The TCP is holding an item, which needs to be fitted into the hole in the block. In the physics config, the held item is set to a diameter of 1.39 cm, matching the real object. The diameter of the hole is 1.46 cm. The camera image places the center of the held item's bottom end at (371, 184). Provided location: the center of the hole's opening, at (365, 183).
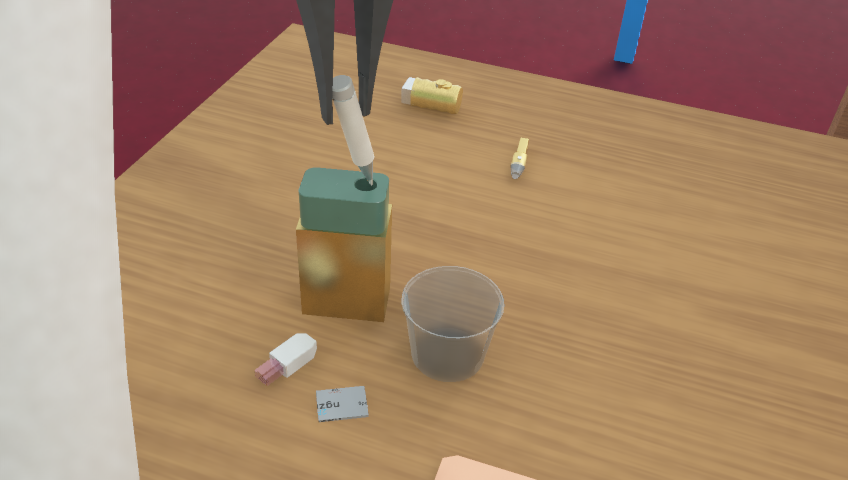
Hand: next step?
Tilt the item's tail end 12 degrees right and 12 degrees to the far side, pivoting on its lower end. Move the item 3.8 mm left and 1.1 mm to the far side. Then push it straight in.
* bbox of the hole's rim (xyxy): [354, 177, 377, 190]
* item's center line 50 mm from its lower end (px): (354, 130)
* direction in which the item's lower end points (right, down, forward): [0.15, 0.60, 0.78]
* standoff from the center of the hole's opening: 0.4 mm
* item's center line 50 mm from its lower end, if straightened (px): (372, 118)
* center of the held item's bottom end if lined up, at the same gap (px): (365, 183)
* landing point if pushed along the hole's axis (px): (371, 185)
